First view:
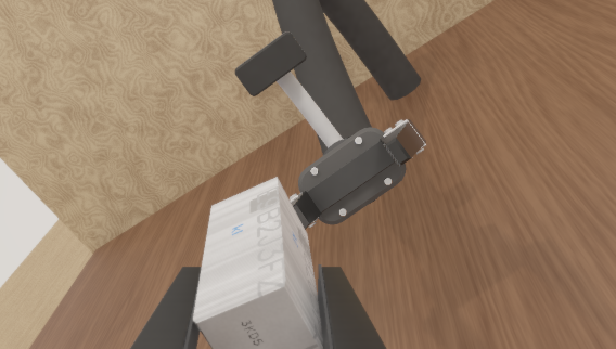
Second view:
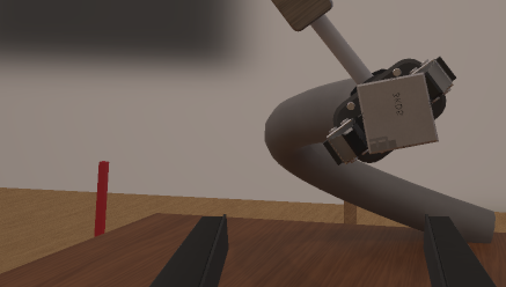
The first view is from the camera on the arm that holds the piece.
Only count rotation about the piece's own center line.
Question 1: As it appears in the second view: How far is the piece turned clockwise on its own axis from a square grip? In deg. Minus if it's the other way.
25
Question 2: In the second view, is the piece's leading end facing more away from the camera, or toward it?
toward
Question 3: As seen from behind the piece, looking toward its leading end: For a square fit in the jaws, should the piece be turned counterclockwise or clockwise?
clockwise
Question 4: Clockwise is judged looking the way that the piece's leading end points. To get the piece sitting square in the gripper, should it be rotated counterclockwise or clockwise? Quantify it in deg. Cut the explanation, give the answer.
clockwise, 25°
